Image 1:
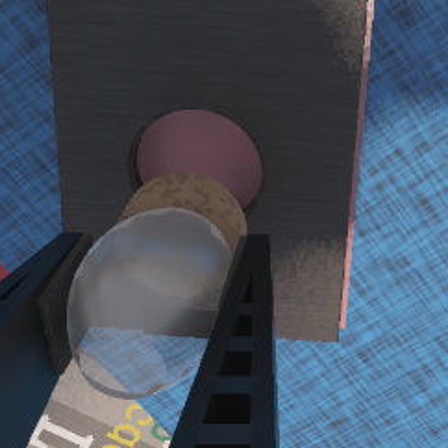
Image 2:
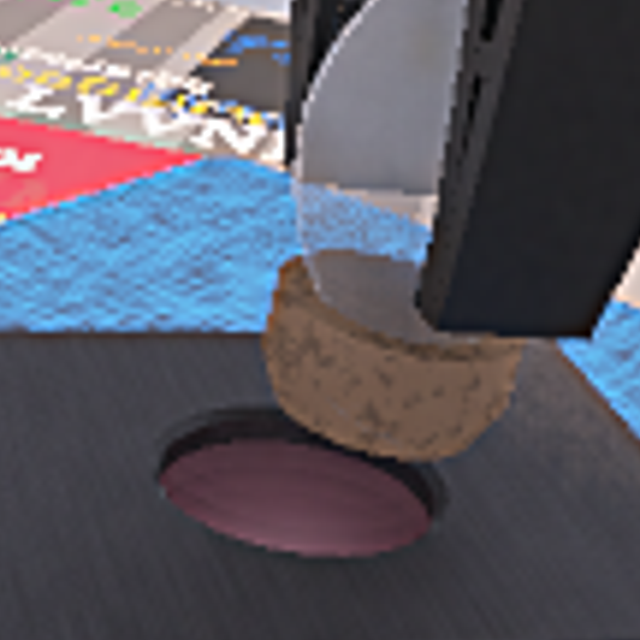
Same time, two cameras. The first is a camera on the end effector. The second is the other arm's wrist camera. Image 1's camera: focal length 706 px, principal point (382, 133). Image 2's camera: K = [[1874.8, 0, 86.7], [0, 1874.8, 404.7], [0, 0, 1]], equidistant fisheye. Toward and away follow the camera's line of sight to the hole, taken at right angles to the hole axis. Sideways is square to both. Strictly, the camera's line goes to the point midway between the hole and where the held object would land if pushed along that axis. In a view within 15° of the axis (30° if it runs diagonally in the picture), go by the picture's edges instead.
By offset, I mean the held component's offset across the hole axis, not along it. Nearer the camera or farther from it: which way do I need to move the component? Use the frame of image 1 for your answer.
Nearer the camera.

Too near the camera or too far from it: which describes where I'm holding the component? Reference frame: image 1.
Too far from it.

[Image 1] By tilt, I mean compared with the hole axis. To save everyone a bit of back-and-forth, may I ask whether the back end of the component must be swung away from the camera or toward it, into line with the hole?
Toward

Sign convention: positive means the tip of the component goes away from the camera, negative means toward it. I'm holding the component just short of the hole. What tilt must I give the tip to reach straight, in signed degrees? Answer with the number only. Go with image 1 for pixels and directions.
5

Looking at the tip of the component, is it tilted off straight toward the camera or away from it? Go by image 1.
Toward

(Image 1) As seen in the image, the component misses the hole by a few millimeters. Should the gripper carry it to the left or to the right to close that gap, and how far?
To the left, 3.2 mm
